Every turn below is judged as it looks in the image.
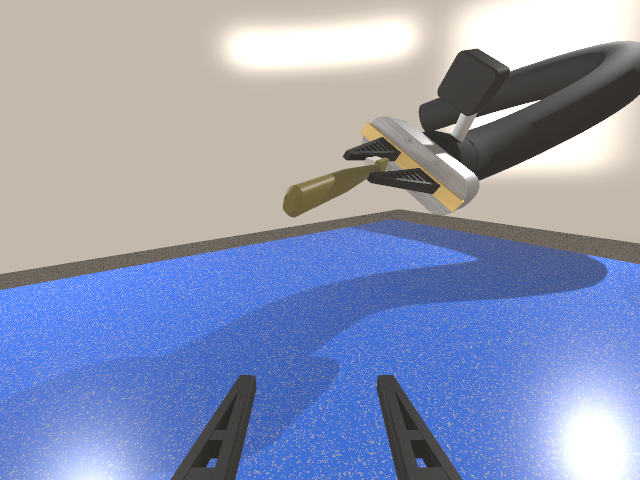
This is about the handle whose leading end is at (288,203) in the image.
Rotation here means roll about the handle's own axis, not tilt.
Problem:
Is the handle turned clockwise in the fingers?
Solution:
no
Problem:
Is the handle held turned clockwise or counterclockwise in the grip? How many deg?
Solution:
counterclockwise, 18°
